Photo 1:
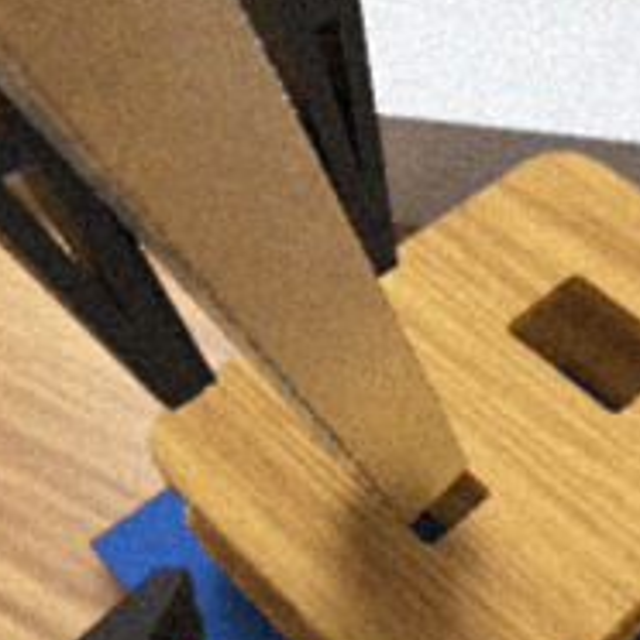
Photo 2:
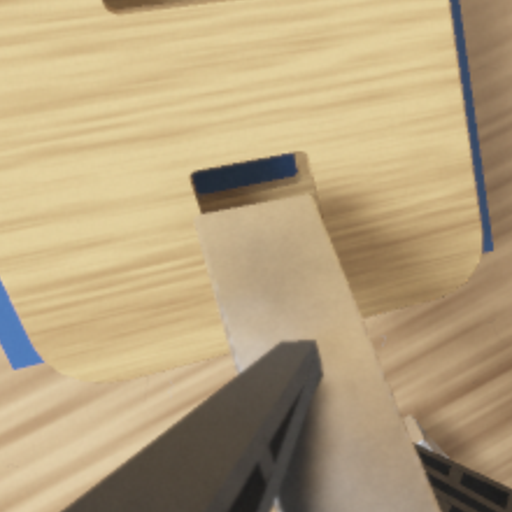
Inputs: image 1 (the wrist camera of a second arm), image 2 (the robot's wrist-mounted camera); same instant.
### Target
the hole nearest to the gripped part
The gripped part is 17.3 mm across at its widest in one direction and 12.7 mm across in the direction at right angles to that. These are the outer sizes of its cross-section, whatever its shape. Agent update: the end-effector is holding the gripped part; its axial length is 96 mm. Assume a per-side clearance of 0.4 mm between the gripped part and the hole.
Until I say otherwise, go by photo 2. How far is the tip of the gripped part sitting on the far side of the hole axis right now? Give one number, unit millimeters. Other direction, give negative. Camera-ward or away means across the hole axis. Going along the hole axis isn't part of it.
+2

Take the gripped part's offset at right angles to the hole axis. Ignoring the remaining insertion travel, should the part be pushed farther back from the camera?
No.

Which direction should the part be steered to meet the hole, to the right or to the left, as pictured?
It should be steered to the right.

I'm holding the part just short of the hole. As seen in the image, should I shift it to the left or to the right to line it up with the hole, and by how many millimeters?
To the right, 2 mm

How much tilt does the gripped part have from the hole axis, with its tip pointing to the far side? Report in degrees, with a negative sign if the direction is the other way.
-16

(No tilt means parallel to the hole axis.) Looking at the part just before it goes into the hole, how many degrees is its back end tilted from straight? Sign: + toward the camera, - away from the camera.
-16°
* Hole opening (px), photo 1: [420, 482]
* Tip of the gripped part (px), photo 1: [398, 456]
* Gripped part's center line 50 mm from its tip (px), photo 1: [255, 254]
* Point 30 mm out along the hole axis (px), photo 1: [414, 355]
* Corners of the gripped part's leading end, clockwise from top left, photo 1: [326, 450], [389, 389], [472, 463], [407, 528]
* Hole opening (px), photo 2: [259, 199]
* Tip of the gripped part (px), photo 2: [261, 235]
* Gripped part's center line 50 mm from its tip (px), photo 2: [344, 481]
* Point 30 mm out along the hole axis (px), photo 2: [291, 276]
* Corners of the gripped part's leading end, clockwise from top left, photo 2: [191, 214], [312, 192], [323, 253], [211, 277]
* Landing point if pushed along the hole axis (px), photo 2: [253, 216]
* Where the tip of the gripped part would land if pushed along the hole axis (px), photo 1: [400, 486]

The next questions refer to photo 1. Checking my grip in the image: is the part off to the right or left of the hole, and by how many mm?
Left, 3 mm

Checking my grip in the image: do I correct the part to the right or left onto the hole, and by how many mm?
Right, 3 mm
